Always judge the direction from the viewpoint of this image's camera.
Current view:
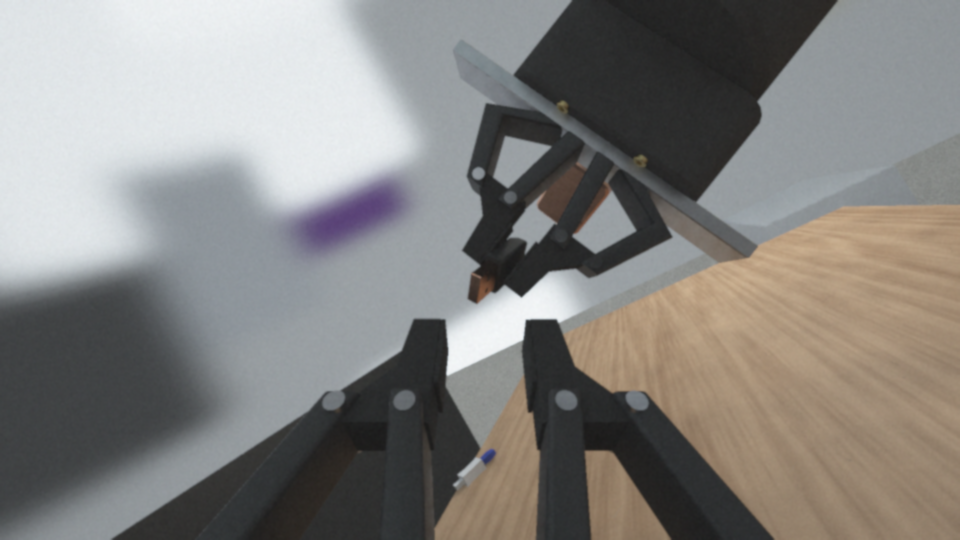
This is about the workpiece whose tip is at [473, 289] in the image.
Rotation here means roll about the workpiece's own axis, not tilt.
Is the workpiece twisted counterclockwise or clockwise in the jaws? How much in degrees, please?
19° counterclockwise
